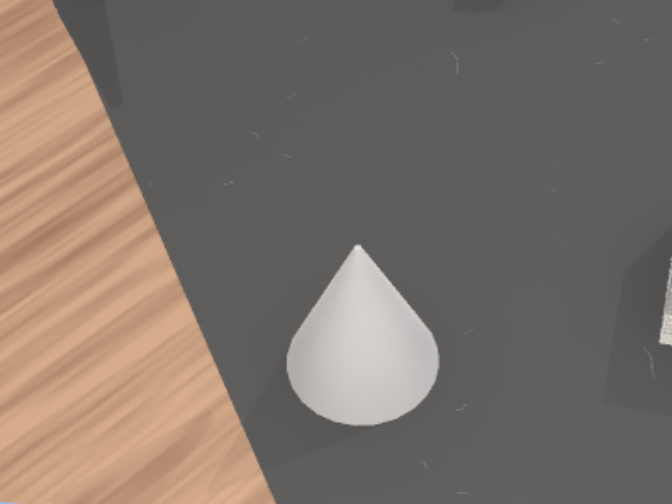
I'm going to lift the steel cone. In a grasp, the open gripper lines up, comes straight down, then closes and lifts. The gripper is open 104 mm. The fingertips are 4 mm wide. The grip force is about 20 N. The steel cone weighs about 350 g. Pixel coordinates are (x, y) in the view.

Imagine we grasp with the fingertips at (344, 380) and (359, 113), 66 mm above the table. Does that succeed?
No.
